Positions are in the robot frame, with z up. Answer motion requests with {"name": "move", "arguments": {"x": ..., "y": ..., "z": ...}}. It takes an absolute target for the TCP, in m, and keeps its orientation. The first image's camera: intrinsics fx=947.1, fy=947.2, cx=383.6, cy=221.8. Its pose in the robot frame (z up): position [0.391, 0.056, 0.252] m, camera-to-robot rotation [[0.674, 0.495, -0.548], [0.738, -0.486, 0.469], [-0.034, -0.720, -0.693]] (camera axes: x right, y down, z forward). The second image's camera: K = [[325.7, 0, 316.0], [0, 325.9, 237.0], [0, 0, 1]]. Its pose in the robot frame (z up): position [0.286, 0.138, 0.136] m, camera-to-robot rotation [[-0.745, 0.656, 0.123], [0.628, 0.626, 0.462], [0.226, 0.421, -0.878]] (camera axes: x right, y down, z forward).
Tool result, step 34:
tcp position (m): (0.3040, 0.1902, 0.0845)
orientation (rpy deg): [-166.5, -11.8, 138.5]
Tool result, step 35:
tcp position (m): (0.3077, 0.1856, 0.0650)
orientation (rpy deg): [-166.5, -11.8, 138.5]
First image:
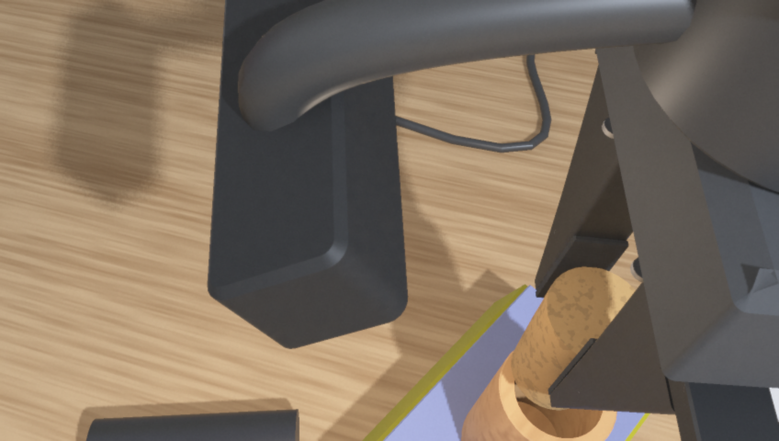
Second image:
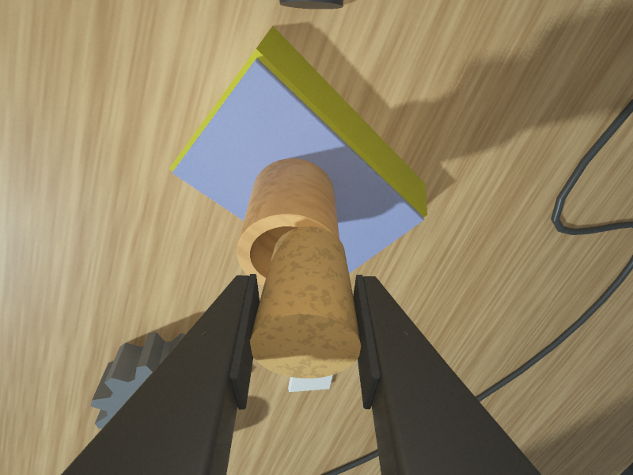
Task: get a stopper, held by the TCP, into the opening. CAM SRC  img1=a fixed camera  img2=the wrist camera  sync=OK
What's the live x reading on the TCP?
0.3077 m

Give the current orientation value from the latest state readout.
[-166.5, -11.8, 138.5]

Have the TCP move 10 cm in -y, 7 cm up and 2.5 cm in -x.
{"name": "move", "arguments": {"x": 0.2827, "y": 0.0856, "z": 0.1350}}
